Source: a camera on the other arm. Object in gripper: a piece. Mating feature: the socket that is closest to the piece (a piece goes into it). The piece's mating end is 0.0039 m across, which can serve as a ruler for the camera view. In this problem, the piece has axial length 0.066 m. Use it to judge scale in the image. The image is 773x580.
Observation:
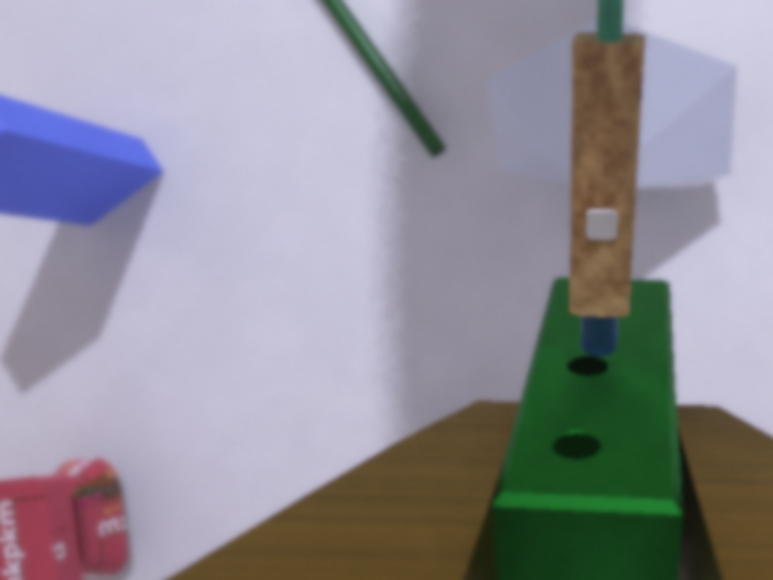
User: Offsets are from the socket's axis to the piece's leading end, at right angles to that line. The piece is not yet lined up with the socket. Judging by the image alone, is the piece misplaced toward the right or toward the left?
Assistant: Toward the right
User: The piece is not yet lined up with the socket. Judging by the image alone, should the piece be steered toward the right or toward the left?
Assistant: Toward the left
